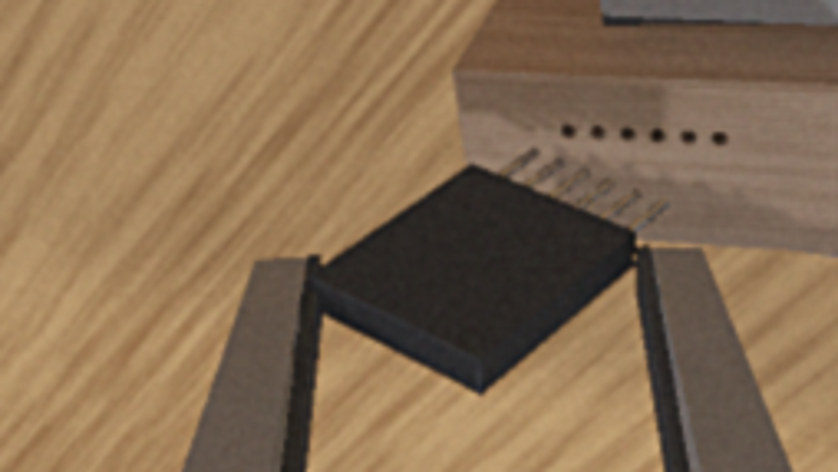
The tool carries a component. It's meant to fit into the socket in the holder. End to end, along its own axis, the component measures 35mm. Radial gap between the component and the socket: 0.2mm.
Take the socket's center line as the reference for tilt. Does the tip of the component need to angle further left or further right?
Further left
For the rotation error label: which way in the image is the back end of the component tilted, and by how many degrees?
Left, 21°
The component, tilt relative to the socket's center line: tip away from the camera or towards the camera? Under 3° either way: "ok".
Towards
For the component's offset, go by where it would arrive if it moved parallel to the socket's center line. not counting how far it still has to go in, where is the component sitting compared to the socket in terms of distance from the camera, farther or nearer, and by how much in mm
farther, 3 mm
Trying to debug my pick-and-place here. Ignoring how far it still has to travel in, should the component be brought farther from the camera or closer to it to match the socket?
Closer
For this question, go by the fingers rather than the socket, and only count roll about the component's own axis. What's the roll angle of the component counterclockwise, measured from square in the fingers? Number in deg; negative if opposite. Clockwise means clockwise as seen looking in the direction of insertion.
0
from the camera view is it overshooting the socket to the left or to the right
to the left
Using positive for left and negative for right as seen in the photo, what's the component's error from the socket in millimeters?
+3 mm
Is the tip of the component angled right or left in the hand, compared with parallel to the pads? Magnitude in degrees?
40° right
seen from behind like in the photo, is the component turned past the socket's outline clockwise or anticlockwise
clockwise
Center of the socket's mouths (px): (642, 135)
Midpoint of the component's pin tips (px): (598, 177)
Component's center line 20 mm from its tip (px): (486, 262)
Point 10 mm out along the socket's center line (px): (623, 182)
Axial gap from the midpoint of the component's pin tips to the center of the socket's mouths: 6 mm
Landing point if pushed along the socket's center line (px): (610, 149)
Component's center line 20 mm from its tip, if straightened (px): (552, 281)
